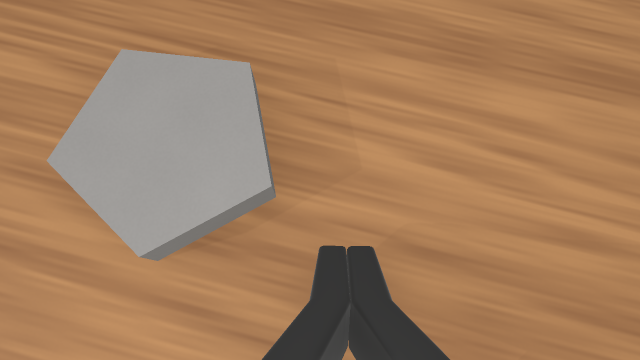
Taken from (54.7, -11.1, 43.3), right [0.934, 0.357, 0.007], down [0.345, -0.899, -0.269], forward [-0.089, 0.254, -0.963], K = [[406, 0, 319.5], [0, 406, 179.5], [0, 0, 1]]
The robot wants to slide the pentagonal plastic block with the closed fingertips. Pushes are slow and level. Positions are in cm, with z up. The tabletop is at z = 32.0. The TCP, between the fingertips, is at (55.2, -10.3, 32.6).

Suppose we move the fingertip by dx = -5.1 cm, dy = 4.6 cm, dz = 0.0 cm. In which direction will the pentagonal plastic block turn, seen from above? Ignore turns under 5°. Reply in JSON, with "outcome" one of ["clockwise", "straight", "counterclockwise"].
{"outcome": "counterclockwise"}

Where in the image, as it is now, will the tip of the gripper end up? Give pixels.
(236, 61)

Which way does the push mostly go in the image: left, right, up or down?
up

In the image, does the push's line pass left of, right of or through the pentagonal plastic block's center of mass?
Right of it
